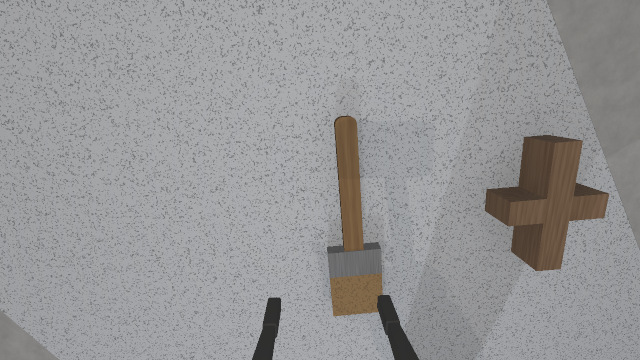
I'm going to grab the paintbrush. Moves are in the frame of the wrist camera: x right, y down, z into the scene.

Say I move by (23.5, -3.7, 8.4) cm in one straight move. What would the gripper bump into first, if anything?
Nothing

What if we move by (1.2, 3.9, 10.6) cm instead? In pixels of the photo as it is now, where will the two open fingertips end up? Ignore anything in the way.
(311, 296) and (367, 294)

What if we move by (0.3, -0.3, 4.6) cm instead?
(294, 269) and (368, 268)
